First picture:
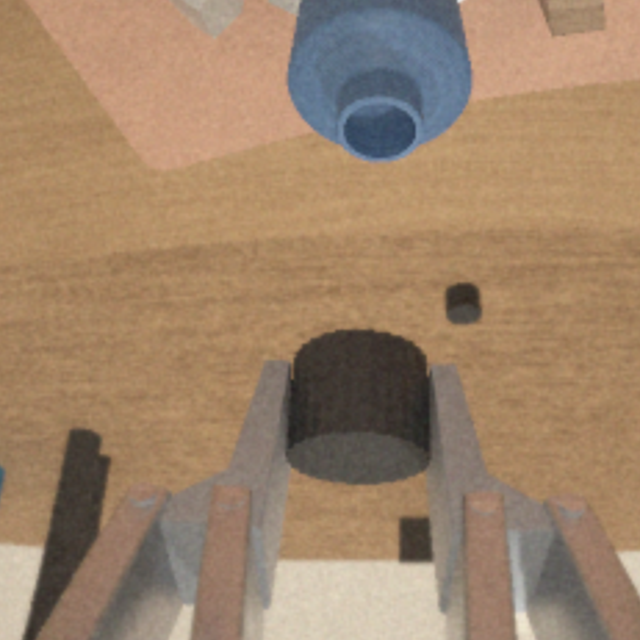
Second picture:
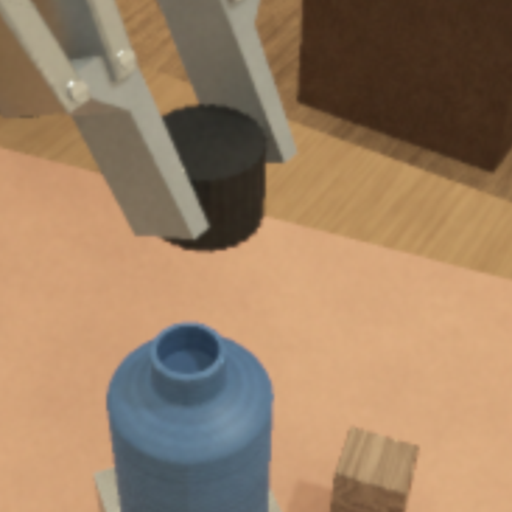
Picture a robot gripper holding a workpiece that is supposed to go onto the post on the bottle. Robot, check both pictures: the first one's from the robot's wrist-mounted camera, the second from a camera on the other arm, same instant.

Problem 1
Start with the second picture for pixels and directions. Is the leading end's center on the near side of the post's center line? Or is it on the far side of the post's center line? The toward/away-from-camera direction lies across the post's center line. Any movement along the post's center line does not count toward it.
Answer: Near side
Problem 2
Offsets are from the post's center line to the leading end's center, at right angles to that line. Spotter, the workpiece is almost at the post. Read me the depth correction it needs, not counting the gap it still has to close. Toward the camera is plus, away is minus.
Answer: -11 mm
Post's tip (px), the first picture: (379, 131)
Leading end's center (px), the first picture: (360, 364)
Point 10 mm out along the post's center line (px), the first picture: (379, 155)
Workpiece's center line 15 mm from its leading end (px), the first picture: (359, 424)
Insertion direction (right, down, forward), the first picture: [0.02, -0.88, 0.47]
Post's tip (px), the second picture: (188, 349)
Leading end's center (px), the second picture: (206, 212)
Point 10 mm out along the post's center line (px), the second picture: (187, 328)
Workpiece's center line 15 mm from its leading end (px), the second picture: (205, 167)
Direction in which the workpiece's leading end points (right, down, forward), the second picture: [0.02, 0.71, 0.70]
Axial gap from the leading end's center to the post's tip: 67 mm
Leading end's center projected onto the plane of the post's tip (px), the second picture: (209, 375)
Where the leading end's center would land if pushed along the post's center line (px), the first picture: (365, 162)
